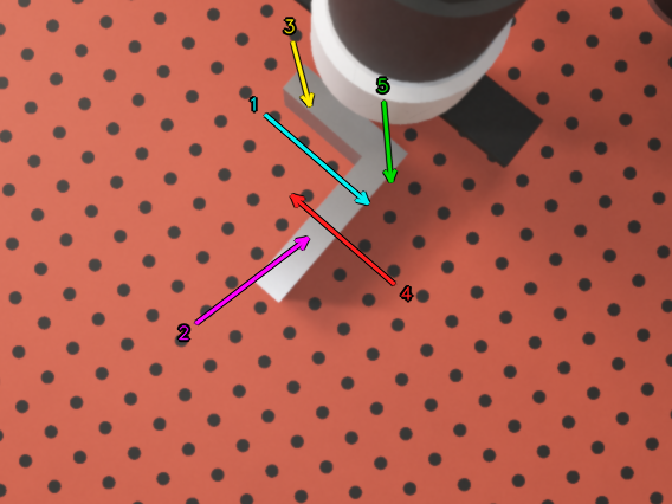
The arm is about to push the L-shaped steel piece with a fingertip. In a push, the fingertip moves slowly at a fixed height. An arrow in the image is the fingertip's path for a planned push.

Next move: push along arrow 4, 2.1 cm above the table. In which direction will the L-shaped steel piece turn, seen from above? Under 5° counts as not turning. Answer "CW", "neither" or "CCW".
CW
